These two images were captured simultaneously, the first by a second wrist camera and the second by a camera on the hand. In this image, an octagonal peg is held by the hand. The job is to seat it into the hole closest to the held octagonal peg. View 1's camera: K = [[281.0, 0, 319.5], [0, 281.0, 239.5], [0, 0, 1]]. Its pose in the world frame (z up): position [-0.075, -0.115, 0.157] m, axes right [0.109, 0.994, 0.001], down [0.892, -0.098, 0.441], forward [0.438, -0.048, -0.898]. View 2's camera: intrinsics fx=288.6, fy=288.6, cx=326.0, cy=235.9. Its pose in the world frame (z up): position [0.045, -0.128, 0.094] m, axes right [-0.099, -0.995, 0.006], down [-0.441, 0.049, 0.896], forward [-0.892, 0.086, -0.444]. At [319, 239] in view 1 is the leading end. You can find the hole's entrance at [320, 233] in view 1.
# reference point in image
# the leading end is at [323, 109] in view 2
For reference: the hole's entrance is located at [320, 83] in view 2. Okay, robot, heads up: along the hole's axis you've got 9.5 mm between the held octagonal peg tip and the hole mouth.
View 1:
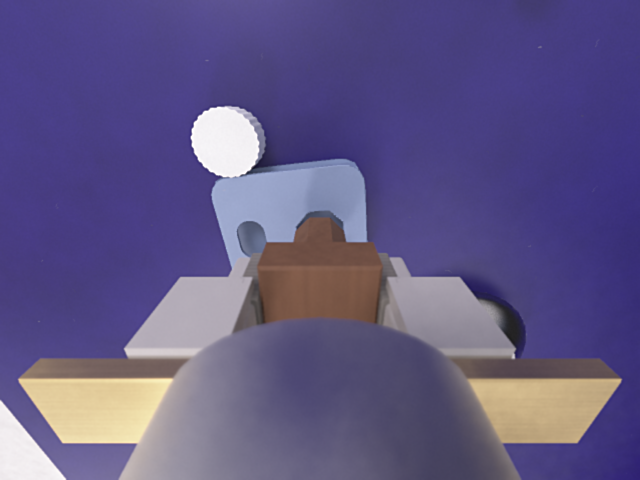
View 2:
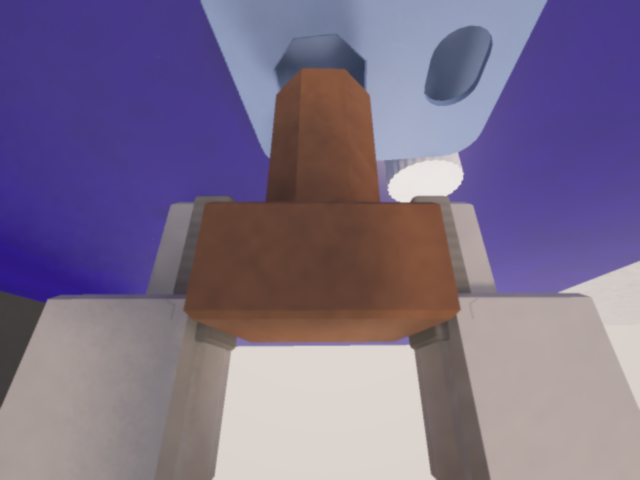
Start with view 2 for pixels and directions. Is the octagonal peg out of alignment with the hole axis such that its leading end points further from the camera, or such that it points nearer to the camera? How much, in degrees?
Nearer, 1°
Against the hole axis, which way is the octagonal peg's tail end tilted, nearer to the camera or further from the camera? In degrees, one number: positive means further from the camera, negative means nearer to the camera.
1
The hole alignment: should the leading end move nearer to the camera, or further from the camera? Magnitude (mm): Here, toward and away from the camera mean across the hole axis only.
Nearer, 1 mm
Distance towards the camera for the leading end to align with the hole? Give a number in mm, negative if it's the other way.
1
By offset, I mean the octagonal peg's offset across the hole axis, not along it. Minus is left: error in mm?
1 mm
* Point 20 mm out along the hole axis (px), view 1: [321, 250]
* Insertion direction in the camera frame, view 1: [0.00, -0.44, 0.90]
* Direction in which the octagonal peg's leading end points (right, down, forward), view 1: [0.00, -0.42, 0.91]
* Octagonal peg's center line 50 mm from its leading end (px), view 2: [322, 282]
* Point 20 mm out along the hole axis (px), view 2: [320, 134]
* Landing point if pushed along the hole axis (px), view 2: [323, 86]
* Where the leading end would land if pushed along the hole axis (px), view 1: [319, 232]
